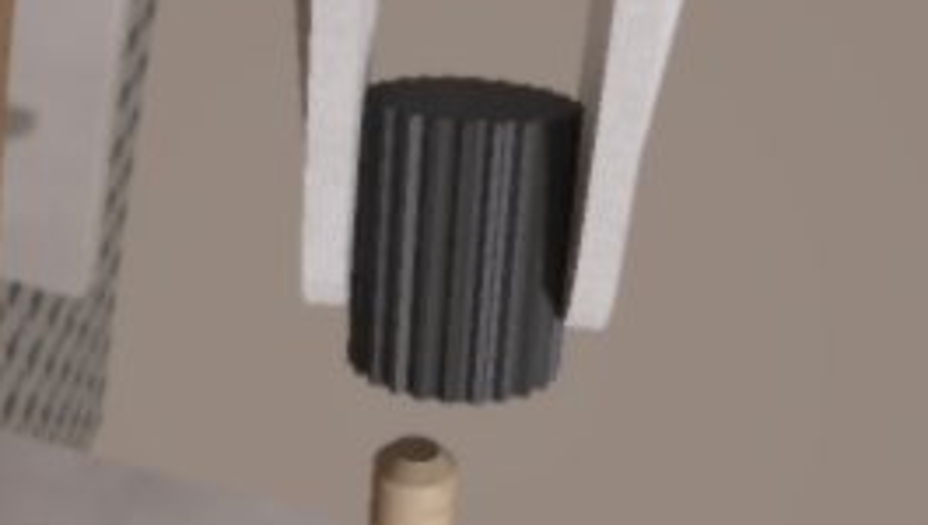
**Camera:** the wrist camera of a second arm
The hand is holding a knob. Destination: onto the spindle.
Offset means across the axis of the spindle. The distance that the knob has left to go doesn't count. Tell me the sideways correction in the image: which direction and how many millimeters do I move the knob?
Left, 2.6 mm
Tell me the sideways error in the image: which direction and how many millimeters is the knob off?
Right, 2.6 mm
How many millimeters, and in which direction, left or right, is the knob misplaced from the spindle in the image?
2.6 mm, right
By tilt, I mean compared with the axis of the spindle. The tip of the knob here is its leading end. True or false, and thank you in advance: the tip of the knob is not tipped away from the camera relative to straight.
True
